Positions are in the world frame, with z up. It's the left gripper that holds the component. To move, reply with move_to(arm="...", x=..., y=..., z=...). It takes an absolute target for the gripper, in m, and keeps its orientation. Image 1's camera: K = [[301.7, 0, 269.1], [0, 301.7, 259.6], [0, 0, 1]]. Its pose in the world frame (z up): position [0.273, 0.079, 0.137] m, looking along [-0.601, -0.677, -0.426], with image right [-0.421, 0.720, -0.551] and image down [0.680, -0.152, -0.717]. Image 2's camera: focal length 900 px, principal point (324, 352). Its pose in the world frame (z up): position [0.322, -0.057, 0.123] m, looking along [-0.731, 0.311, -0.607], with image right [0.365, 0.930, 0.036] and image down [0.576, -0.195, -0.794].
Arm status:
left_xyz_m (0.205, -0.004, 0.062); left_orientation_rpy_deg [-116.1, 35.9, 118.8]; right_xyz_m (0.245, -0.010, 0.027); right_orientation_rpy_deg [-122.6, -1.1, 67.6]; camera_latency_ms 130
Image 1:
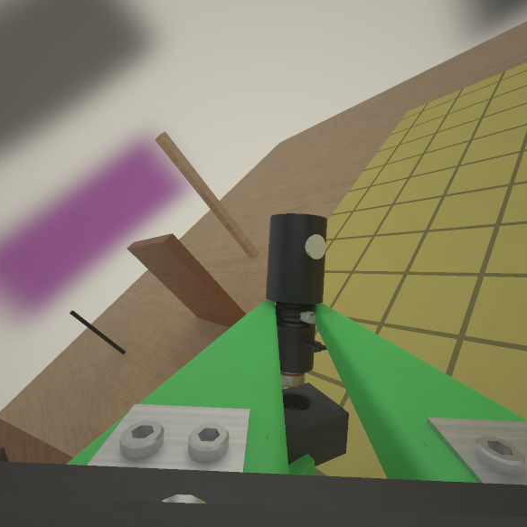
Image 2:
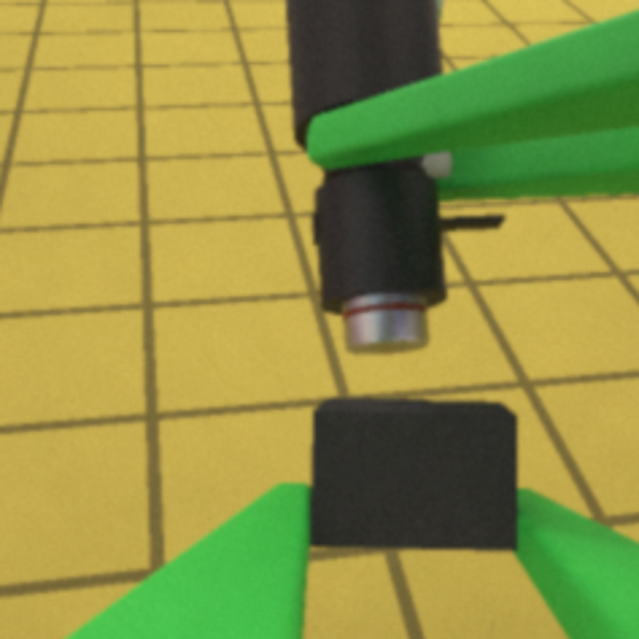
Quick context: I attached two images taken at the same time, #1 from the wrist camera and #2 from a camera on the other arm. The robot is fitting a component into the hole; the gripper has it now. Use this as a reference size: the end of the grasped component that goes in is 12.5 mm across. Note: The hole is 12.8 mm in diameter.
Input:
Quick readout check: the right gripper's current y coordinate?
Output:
-0.010 m
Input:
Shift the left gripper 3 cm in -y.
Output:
move_to(arm="left", x=0.205, y=-0.034, z=0.062)
